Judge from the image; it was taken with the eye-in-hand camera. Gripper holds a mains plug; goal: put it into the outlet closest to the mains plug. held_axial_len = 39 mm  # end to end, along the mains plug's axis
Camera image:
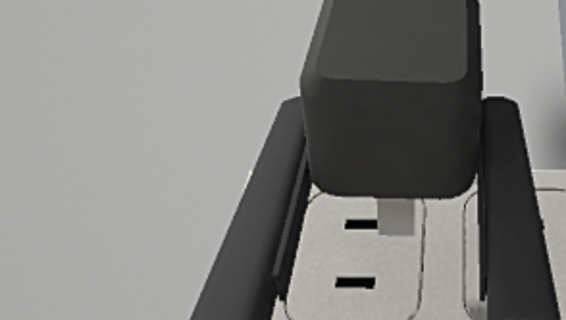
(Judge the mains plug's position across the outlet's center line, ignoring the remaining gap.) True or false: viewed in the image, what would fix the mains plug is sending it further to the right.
False
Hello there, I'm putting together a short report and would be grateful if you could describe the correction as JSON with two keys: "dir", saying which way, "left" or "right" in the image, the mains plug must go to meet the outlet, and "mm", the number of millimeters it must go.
{"dir": "left", "mm": 8.4}
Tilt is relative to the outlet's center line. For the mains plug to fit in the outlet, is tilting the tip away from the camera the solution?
Yes
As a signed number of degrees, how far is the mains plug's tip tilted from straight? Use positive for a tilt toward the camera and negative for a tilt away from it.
+3°
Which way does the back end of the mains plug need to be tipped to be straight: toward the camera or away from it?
The back end needs to be tipped toward the camera.
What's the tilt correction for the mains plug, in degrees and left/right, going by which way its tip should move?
3° right
